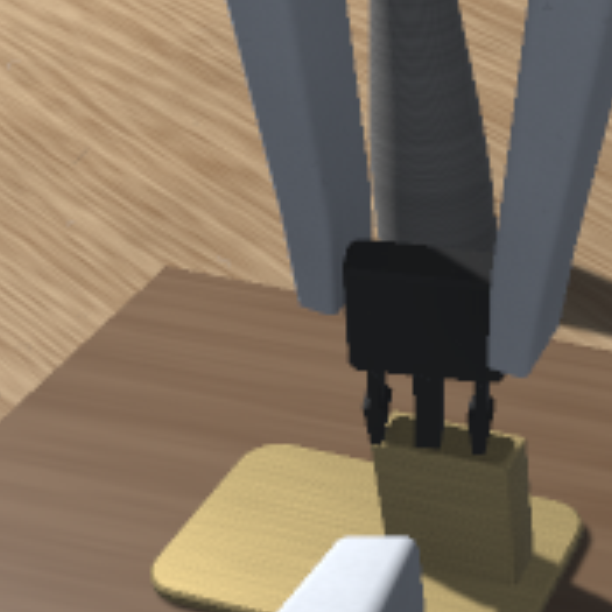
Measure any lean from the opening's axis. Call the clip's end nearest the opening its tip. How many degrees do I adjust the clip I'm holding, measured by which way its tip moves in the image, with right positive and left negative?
4°
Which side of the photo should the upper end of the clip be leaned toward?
The left.
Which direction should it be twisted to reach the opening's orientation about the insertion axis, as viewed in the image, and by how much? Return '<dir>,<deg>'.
clockwise,16
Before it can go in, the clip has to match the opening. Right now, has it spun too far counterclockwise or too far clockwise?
counterclockwise
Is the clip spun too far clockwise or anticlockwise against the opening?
anticlockwise
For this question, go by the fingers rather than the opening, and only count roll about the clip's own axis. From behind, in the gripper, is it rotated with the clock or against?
against
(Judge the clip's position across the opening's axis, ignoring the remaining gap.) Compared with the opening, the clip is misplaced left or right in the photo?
Left
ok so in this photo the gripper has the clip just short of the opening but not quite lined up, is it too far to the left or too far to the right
too far to the left
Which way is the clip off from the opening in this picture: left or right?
left
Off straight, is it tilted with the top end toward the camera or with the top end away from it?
Top toward
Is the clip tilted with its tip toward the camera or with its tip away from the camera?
It's tilted 8° with its tip away from the camera.
